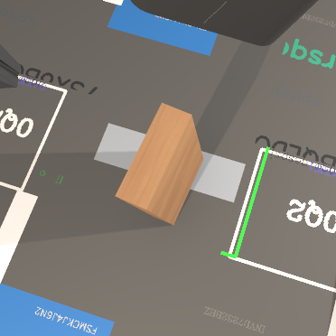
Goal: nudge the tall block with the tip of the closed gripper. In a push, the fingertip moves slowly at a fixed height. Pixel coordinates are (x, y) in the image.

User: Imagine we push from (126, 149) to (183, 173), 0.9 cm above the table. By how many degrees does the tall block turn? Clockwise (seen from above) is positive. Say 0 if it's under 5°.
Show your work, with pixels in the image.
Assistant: In the image, it goes mostly right.
The center of mass is at (168, 173). Projected to the push's height, it's at (176, 184).
The push's line passes above the center of mass.
Pushing right, above the center of mass, turns it clockwise.
Answer: 16
